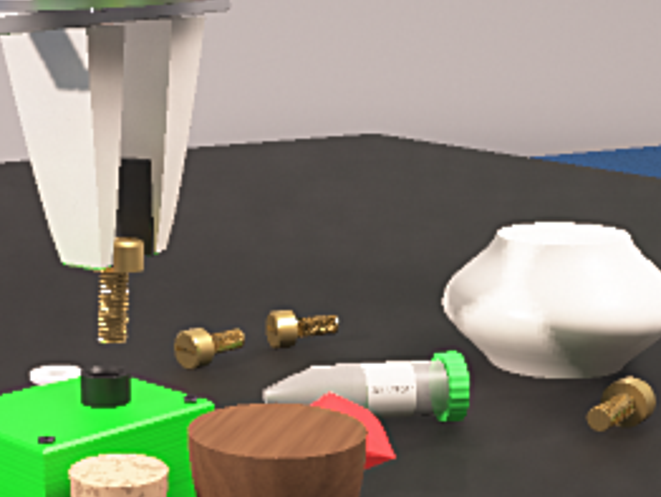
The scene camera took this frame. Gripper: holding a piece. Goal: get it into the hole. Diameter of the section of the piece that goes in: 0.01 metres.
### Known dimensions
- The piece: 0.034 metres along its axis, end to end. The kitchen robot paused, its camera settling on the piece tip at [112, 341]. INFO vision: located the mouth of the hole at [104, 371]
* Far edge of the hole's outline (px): [104, 367]
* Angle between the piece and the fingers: 7°
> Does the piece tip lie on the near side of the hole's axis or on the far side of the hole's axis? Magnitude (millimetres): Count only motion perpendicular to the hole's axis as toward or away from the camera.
Can't tell exactly from this view: probably between 1.0 mm to the far side and 15.0 mm to the far side. A closer look or another angle would help.
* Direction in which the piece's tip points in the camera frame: [-0.03, 0.98, 0.19]
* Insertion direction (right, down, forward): [0.03, 0.97, 0.25]
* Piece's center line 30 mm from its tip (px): [115, 252]
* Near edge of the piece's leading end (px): [112, 343]
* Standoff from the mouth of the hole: 7.5 mm
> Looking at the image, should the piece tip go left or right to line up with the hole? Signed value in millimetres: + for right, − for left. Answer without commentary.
-2.7
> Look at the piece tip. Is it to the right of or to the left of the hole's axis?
Right
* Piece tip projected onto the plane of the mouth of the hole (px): [112, 362]
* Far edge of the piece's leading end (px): [112, 338]
